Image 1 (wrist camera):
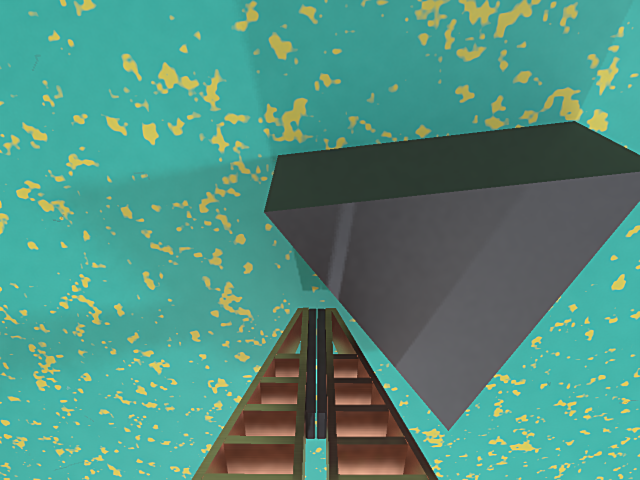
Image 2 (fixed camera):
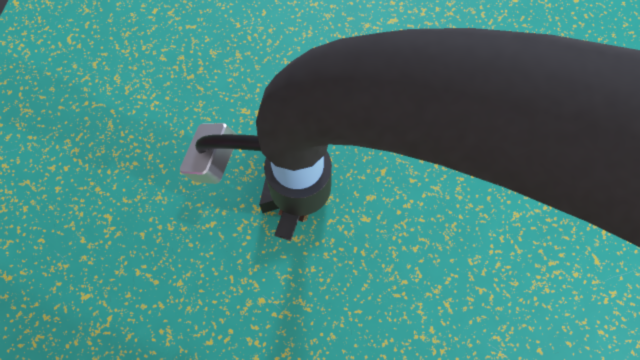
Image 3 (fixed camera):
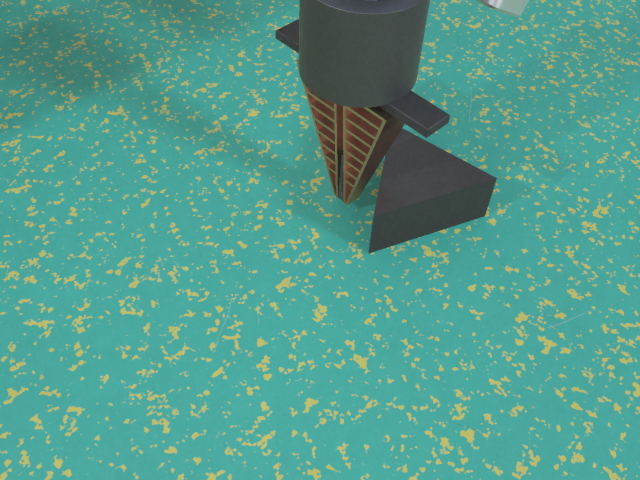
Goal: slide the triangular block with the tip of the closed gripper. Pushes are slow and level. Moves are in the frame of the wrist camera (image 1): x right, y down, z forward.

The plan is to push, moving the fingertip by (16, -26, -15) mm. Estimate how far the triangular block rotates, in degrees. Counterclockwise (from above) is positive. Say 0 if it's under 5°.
-12

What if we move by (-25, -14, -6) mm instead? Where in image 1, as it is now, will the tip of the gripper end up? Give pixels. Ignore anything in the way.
(232, 279)
